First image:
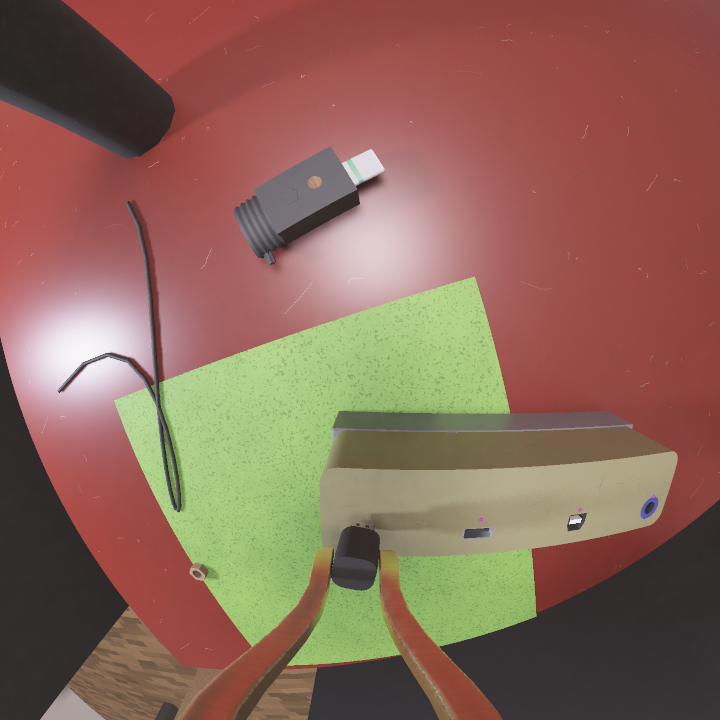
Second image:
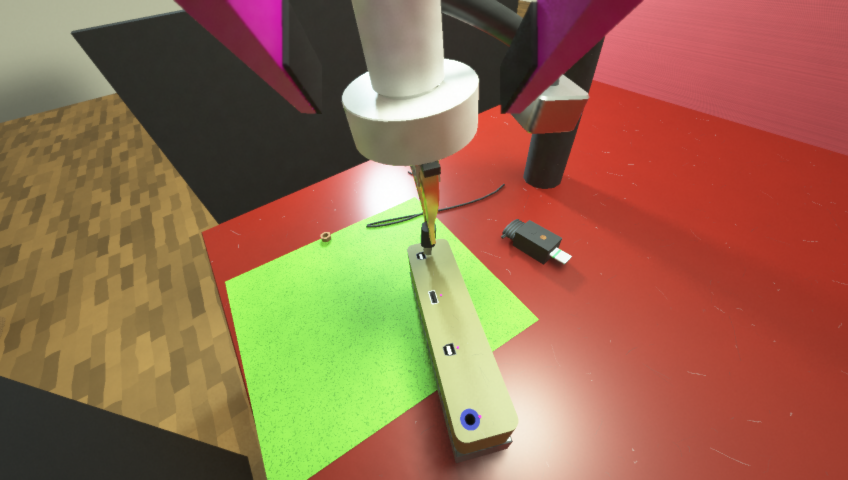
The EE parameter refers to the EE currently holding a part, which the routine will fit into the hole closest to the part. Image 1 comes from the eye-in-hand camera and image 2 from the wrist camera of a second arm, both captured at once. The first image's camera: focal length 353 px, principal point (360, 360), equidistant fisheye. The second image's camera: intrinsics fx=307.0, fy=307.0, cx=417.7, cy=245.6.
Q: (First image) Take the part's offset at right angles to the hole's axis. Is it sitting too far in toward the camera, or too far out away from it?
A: Too far in toward the camera

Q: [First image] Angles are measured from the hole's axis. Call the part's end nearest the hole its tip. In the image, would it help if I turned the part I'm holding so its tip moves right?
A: No

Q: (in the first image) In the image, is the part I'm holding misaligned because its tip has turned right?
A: Yes

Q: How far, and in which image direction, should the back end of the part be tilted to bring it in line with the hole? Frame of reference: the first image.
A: 2° to the right

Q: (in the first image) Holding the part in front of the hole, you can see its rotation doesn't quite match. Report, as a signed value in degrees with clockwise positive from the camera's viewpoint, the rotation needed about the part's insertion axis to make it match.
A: -9 degrees

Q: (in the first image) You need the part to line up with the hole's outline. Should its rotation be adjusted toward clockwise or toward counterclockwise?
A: It should be adjusted toward counterclockwise.

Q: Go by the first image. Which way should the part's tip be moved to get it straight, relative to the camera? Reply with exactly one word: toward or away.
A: toward

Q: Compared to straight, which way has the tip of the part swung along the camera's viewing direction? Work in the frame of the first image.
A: Away from the camera

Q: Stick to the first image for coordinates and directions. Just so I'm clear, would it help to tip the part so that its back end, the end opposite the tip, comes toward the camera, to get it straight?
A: No
